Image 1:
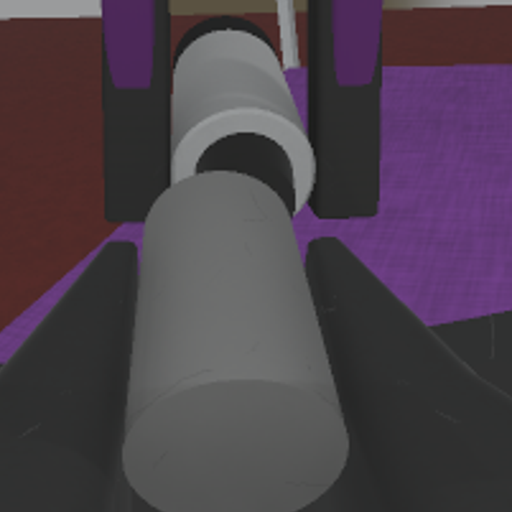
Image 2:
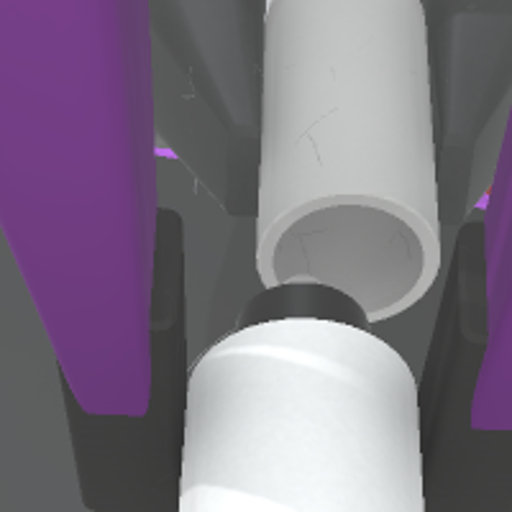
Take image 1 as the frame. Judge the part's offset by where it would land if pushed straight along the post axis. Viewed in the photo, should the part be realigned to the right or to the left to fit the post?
Right

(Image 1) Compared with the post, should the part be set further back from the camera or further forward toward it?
Further back

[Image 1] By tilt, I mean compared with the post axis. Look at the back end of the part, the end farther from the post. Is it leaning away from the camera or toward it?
Toward it

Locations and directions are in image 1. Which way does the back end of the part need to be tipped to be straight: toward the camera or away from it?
The back end needs to be tipped away from the camera.
